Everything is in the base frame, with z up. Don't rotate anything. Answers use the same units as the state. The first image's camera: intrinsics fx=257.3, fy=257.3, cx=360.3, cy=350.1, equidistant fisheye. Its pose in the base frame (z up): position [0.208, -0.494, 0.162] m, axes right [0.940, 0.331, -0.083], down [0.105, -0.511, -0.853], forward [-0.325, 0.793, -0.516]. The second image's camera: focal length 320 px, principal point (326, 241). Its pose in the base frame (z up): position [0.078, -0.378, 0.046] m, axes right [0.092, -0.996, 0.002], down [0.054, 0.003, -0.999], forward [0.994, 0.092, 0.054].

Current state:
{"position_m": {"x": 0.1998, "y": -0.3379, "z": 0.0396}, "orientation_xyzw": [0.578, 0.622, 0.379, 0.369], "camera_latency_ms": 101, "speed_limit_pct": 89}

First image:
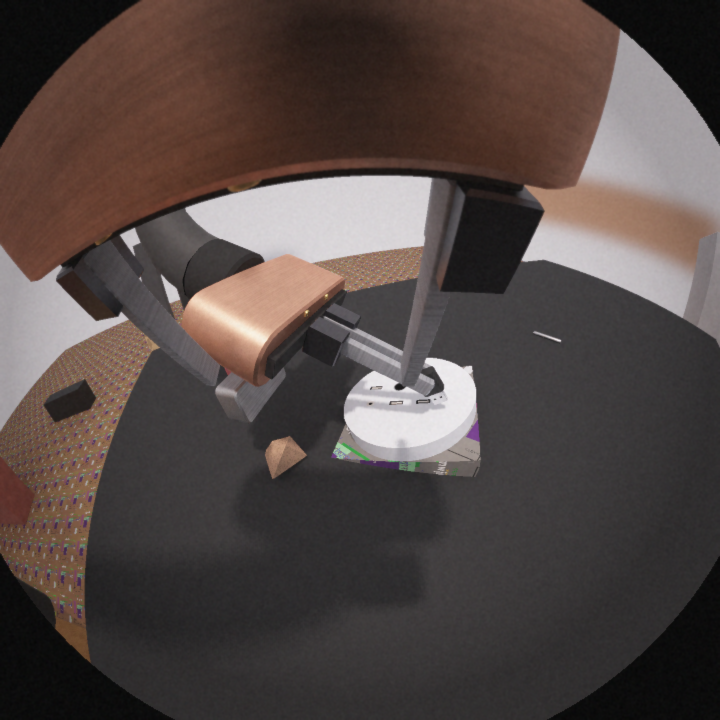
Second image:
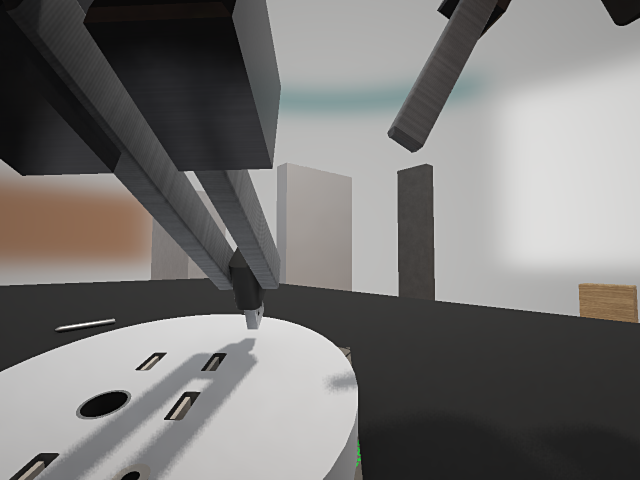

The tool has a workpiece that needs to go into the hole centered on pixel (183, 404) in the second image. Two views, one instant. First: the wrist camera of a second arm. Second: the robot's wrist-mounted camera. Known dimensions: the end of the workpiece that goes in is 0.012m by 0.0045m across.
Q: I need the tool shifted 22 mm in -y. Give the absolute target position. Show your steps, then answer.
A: Now at {"x": 0.1998, "y": -0.3379, "z": 0.0396}
Move by {"x": 0.0000, "y": -0.0220, "z": 0.0000}
x: 0.1998 + 0.0000 = 0.1998
y: -0.3379 - 0.0220 = -0.3599
z: 0.0396 + 0.0000 = 0.0396
Final answer: {"x": 0.1998, "y": -0.3599, "z": 0.0396}
